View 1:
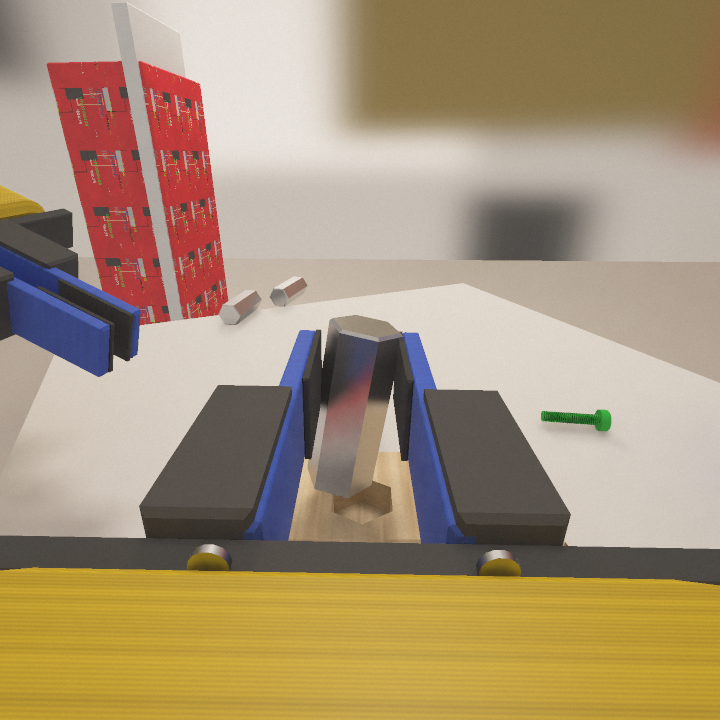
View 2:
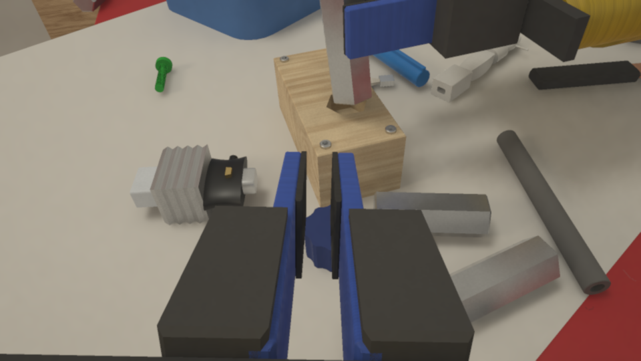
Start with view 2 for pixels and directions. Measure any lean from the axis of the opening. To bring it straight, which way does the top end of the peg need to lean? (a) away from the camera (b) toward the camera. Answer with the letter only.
b

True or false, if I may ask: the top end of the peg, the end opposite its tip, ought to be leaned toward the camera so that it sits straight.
True

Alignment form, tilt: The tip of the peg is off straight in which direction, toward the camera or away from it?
The tip is off straight by 8° toward the camera.

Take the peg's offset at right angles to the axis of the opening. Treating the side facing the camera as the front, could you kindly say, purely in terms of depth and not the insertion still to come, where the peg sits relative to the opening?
In front of it

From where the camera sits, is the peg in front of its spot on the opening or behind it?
in front

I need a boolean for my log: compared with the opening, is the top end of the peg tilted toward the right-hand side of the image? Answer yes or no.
no

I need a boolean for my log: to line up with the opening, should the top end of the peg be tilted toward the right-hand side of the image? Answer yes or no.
yes

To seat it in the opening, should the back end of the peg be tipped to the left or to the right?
right

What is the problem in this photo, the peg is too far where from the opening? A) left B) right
B

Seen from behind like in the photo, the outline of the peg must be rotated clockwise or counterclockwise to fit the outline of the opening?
clockwise

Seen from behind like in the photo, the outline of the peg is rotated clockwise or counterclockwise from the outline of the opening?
counterclockwise

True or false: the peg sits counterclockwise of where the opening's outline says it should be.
True.
